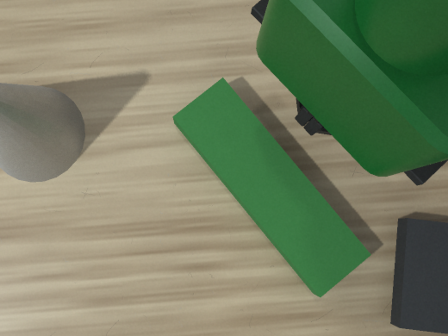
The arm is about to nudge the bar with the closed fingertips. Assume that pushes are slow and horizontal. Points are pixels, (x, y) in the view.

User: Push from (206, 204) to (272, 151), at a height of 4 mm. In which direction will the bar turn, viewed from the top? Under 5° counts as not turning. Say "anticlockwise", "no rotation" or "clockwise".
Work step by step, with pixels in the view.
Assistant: In the view, it goes mostly right.
The center of mass is at (268, 186).
The push's line passes above the center of mass.
Pushing right, above the center of mass, turns it clockwise.
Answer: clockwise
